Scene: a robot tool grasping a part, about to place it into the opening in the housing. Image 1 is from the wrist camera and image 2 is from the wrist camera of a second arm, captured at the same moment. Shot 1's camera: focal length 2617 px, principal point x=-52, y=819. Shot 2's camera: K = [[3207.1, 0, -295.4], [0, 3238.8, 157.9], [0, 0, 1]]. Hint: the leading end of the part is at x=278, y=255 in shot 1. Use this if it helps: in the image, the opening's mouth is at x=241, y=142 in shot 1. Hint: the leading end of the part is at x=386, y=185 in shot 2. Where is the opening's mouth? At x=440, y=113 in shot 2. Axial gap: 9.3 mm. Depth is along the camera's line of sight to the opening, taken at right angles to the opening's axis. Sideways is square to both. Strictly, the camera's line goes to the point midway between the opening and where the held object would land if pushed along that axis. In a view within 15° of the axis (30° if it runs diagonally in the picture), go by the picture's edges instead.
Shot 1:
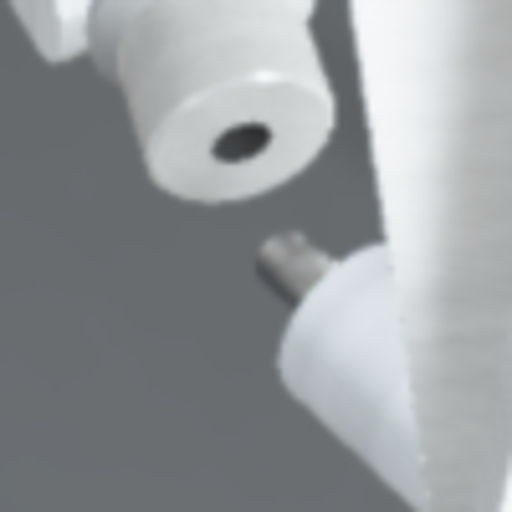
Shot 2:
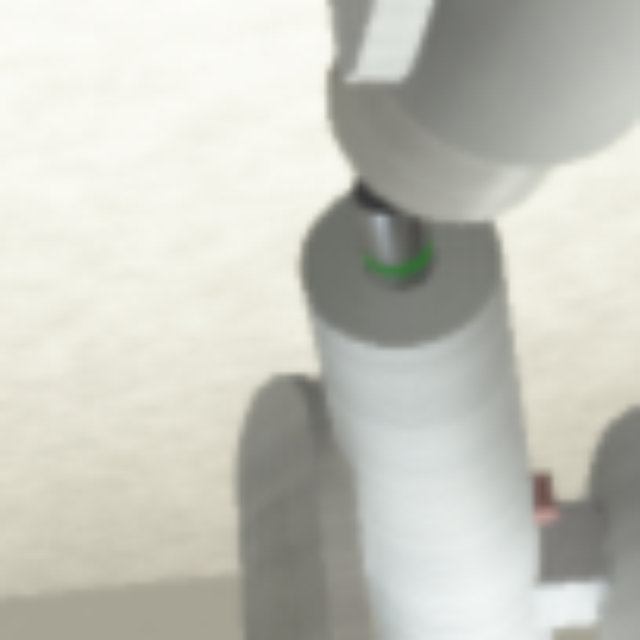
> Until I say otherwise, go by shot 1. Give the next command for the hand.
Tilt the part's tail end 24° left and 6° farther from the camera, pivoting on its tip. Then slide it straight in.
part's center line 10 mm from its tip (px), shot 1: x=374, y=341
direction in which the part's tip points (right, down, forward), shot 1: [-0.54, -0.66, 0.53]
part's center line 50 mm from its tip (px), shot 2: x=457, y=588
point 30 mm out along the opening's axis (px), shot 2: x=282, y=320
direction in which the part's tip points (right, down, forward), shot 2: [-0.26, -0.55, -0.79]
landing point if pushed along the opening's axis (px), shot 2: x=441, y=114
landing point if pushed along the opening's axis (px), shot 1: x=242, y=142
